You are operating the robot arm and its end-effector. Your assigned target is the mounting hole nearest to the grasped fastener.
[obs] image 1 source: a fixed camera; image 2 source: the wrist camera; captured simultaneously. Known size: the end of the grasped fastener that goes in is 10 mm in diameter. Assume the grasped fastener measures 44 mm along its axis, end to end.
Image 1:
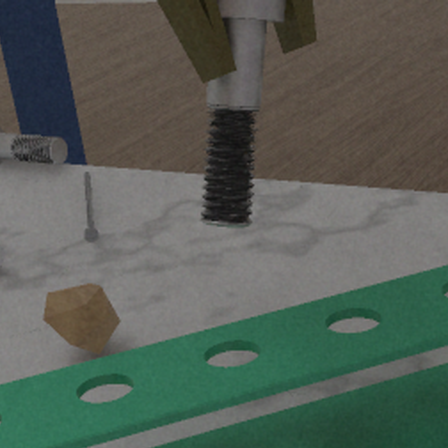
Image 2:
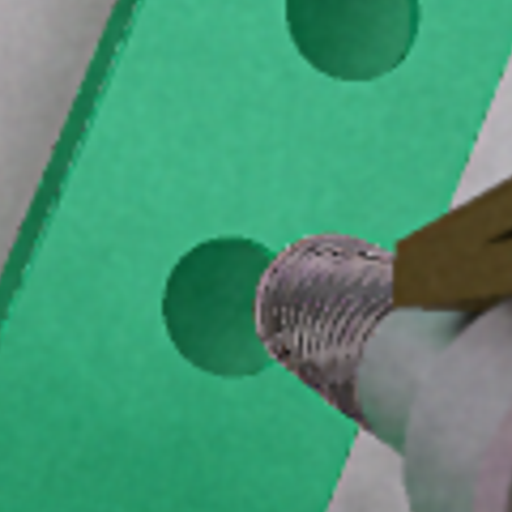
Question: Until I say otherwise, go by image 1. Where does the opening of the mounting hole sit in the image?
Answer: (231, 353)

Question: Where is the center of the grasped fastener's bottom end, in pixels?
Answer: (225, 223)

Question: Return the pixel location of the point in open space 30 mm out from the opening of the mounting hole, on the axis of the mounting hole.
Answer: (212, 206)

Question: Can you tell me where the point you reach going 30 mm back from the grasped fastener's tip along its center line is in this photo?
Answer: (237, 47)

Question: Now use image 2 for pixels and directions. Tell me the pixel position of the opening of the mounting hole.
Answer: (231, 307)

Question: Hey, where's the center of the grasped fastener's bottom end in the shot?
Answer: (322, 304)

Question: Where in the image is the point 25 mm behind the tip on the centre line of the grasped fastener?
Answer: (475, 396)

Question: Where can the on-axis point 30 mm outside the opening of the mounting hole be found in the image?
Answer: (348, 264)

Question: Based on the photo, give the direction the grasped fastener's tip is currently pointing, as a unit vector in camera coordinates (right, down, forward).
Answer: [-0.19, -0.28, 0.94]

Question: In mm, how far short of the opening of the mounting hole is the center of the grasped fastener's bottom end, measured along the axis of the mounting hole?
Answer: 26 mm

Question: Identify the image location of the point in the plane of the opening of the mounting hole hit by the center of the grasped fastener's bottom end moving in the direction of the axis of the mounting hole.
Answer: (225, 334)

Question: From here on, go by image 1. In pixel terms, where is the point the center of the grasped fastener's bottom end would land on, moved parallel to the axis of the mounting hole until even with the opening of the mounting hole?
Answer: (241, 349)

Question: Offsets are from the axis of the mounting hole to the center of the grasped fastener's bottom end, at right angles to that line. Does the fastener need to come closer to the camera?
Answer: Yes.

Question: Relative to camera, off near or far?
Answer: Far

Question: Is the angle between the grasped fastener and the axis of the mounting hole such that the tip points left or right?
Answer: Left

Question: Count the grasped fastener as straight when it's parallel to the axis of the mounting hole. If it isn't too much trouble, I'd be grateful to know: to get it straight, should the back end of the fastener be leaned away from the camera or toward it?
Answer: Toward

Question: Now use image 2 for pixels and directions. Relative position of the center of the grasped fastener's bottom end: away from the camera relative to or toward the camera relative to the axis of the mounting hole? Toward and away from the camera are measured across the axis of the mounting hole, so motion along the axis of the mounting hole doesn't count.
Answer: Toward

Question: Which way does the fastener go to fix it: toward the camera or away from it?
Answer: Away from the camera, 1 mm.

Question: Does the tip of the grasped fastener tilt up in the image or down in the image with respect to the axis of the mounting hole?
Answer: Up

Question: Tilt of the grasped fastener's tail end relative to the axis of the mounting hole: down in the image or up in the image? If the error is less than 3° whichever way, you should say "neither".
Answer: Down
